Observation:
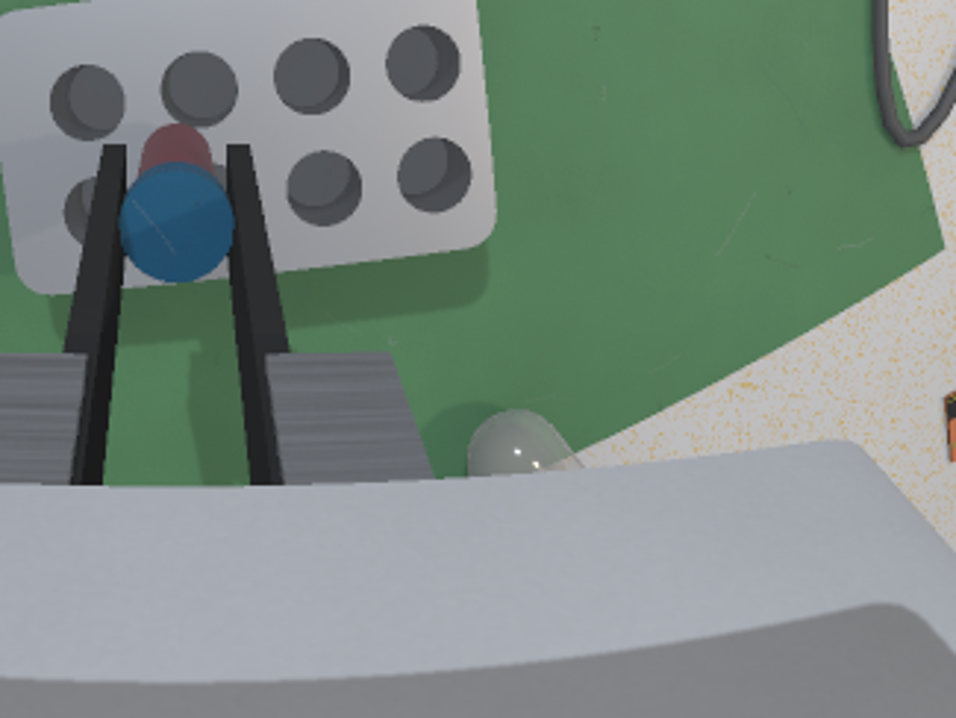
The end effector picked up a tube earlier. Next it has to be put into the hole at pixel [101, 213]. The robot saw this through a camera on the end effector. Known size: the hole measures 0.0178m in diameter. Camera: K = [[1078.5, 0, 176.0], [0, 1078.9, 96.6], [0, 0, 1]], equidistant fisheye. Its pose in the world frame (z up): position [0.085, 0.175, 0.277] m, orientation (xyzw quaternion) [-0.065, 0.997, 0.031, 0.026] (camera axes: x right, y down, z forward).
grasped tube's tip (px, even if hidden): (176, 157)
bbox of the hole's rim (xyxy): [63, 176, 139, 250]
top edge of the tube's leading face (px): (176, 126)
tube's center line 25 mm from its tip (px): (176, 178)
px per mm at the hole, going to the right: 4.3
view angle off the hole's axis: 12.0 degrees

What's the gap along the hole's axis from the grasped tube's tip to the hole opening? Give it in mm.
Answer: Hard to tell from nearly end-on: roughly 3 to 29 mm. A side view would help.
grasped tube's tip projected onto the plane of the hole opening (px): (179, 151)

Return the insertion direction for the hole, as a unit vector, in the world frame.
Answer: [0.00, 0.00, -1.00]

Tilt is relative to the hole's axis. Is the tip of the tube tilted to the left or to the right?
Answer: The tip is tilted to the left.

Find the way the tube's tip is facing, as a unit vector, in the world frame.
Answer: [0.06, -0.05, -1.00]

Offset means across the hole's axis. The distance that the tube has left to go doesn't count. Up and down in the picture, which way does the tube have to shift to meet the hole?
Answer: Down

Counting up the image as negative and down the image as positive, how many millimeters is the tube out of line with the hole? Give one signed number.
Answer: -14.7 mm

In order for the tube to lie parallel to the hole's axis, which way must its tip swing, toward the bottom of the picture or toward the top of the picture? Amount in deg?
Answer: 3.0 degrees down

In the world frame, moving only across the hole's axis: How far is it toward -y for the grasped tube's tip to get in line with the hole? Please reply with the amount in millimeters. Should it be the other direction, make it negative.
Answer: -16.9

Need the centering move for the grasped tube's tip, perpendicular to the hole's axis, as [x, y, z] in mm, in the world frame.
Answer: [16.1, 16.9, 0.0]
